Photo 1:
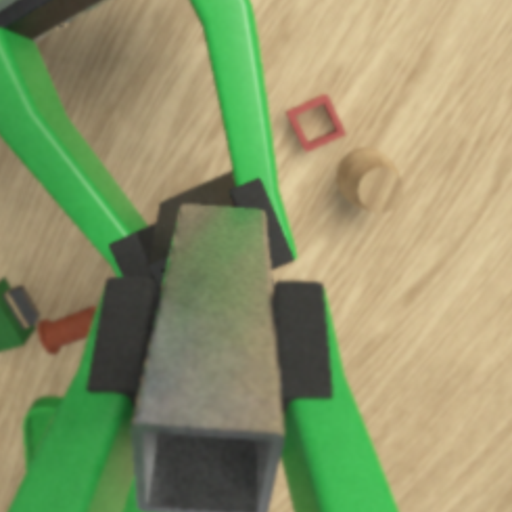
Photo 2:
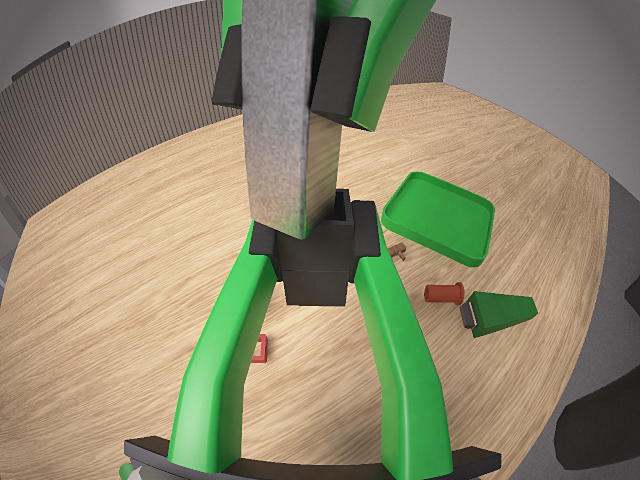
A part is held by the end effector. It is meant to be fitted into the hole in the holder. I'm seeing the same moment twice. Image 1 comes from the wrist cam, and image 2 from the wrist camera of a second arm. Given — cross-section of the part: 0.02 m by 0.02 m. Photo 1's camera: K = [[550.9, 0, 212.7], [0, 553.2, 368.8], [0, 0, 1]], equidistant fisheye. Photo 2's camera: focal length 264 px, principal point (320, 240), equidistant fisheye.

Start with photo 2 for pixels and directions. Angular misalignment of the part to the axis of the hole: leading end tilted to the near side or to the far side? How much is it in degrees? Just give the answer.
far side, 1 deg
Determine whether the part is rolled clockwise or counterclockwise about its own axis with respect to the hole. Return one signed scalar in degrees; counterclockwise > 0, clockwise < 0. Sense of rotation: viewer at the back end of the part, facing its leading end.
-28
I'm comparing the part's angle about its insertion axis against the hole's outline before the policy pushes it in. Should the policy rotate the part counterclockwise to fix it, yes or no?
Yes.
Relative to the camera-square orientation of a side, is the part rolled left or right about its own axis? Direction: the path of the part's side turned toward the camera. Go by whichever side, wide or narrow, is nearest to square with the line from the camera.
left
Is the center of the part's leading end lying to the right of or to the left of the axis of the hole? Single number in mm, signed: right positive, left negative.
-7.8
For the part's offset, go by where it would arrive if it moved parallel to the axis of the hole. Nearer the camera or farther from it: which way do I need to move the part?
Farther from it.
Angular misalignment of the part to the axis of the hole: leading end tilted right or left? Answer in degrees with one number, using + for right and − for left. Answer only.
-3
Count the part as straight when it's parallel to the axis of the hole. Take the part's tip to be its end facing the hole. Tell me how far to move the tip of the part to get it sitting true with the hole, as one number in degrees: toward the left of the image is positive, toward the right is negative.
-3°
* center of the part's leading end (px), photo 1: (220, 244)
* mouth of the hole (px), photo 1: (215, 286)
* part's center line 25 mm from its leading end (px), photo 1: (216, 302)
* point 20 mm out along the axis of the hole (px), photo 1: (216, 331)
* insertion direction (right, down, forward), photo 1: [-0.01, -0.63, 0.77]
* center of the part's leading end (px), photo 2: (293, 213)
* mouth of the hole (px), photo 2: (316, 204)
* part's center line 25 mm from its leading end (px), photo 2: (294, 136)
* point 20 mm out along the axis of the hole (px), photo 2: (315, 151)
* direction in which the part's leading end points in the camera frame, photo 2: [-0.06, 0.78, 0.63]
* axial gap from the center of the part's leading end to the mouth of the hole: 3.8 mm
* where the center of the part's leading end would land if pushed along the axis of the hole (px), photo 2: (293, 222)
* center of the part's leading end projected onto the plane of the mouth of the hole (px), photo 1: (219, 238)
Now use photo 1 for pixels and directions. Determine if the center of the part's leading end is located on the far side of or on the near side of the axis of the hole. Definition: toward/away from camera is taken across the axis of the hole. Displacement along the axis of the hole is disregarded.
near side
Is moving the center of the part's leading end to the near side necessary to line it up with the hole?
no
